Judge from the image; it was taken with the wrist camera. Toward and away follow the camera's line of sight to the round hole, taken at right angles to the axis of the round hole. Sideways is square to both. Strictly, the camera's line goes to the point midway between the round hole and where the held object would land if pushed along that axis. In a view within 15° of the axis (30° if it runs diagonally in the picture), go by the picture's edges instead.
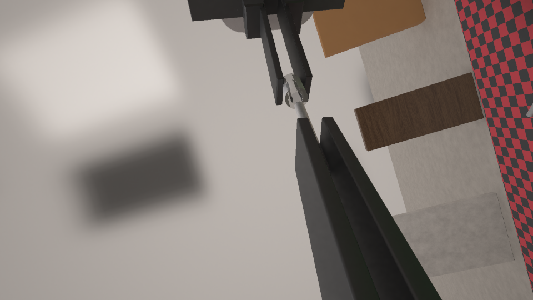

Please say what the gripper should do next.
It's lined up and straight, so guide it straight in.
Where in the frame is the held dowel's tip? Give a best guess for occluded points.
(299, 105)
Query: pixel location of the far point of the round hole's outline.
(298, 103)
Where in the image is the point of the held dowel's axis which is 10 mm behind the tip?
(301, 113)
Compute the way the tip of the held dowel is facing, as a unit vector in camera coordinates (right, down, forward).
[-0.02, -0.48, 0.88]
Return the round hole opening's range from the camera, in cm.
15.8 cm
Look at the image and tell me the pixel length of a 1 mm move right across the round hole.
1.9
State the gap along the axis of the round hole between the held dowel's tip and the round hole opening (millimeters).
11.8 mm
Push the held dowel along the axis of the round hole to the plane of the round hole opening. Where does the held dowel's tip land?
(296, 98)
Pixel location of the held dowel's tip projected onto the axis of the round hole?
(299, 105)
